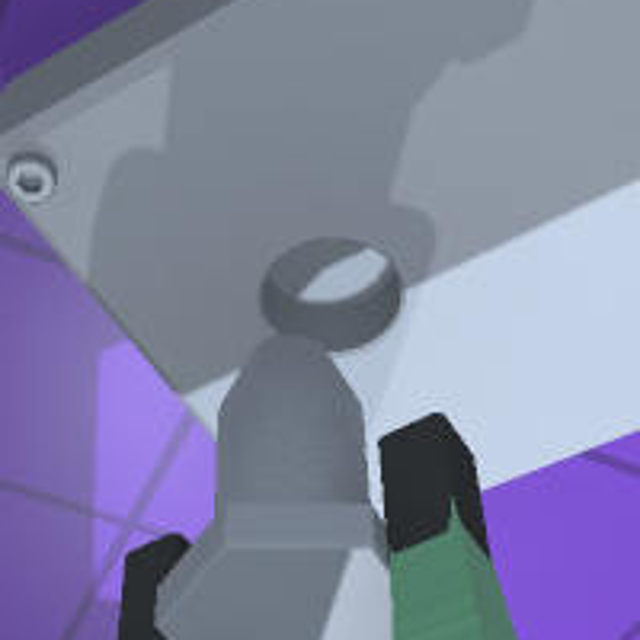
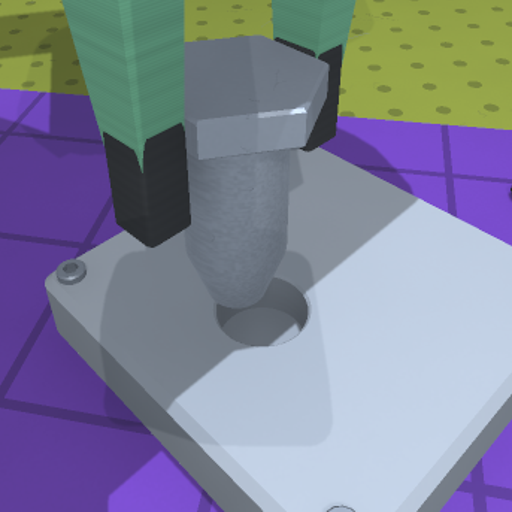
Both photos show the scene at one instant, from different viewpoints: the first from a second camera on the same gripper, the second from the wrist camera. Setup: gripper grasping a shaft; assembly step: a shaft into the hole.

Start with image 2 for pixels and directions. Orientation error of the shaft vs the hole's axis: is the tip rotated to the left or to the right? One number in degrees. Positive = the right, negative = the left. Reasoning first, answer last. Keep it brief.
Tip at [236, 286]
30 mm back along its center line: [234, 154]
If it were straight, that would be at [231, 157]
The difference has a component of 2.7 px to the right
At about 6.12 px/mm, that's 2.7 / 6.12 = 0.4 mm
Its tail end leans asin(0.4 / 30) = 1° that way, so its tip points to the left
=> -1
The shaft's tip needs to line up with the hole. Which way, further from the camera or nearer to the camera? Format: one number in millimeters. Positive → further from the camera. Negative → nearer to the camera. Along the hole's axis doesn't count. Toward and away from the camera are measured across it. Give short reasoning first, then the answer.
Image 2: tip at [236, 286], hole at [262, 307]
Image 1: tip at [289, 367], hole at [331, 300]
Let g be the gap along the axis, d the offset away from image 2's camera, and s the offset to the right in image 2
s ≈ -4.8 mm
In image 2 it looks 3.8 mm out along the axis: 0.67 g + 0.74 d + 0.02 s = 3.8
In image 1 it looks 8.3 mm out along the axis: 0.6 g - 0.77 d + 0.22 s = 8.3
Solving: g = 10.3 mm, d = -4.1 mm
=> 4.1
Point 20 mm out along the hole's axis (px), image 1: [334, 399]
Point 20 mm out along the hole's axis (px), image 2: [261, 233]
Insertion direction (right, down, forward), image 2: [0.03, 0.82, 0.57]
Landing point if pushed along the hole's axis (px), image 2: [238, 323]
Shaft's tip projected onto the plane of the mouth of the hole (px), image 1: [289, 317]
